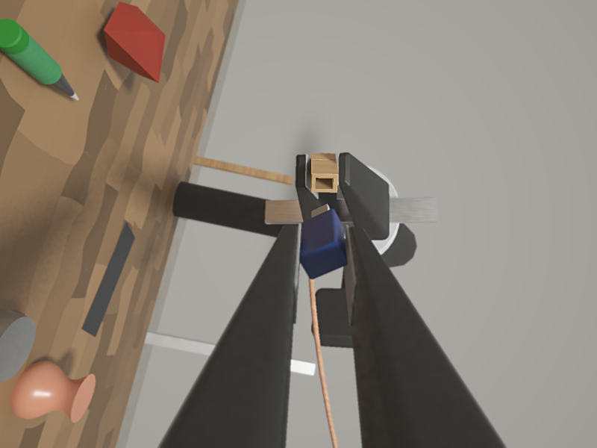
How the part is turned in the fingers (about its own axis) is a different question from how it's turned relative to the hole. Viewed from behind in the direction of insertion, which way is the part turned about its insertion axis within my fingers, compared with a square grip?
Anticlockwise
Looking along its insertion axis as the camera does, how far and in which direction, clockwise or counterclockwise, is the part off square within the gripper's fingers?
It's 29° counterclockwise off square in the fingers.
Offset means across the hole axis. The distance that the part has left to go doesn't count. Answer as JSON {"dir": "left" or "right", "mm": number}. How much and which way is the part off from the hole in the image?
{"dir": "left", "mm": 1.8}
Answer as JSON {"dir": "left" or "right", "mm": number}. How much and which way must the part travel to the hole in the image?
{"dir": "right", "mm": 1.8}
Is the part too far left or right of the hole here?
left
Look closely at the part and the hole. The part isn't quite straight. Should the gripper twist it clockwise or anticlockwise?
clockwise
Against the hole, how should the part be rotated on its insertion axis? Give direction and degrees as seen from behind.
Clockwise 29°
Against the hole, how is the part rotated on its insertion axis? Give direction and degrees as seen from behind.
Anticlockwise 29°
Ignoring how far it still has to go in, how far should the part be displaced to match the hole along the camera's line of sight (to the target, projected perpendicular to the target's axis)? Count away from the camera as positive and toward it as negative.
-2.4 mm
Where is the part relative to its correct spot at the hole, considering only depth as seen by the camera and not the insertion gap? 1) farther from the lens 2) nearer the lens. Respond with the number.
1
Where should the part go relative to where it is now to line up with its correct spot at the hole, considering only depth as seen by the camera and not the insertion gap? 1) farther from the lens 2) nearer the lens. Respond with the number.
2
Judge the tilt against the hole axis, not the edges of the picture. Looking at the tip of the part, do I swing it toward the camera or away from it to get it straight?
Toward
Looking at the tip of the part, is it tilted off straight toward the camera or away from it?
Away
